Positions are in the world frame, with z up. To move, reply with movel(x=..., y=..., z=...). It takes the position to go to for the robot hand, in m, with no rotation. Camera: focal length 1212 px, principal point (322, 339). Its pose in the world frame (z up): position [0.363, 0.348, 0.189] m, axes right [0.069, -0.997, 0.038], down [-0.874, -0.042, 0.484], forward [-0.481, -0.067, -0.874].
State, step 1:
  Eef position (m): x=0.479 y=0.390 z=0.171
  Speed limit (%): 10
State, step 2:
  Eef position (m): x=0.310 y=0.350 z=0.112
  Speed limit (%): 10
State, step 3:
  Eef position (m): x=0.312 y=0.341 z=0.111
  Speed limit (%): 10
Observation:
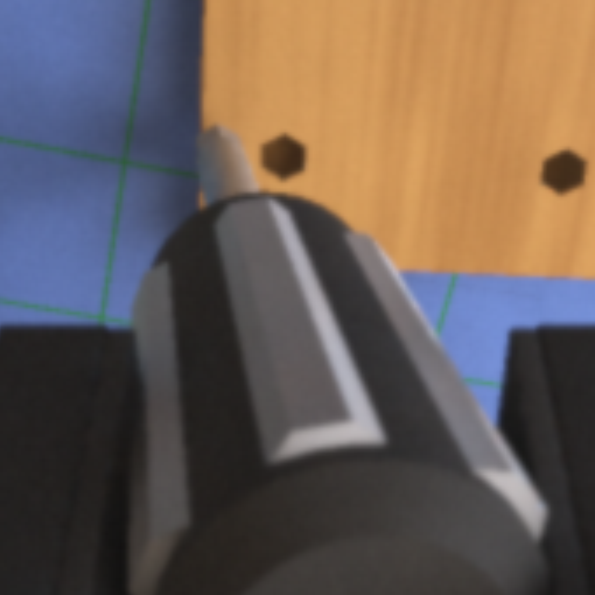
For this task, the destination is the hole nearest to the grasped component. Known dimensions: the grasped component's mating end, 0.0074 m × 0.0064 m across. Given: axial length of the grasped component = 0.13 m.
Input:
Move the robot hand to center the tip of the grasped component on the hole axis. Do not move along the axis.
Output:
movel(x=0.310, y=0.331, z=0.111)
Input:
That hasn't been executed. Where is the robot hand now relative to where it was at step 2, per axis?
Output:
x=0.002 y=-0.009 z=-0.001
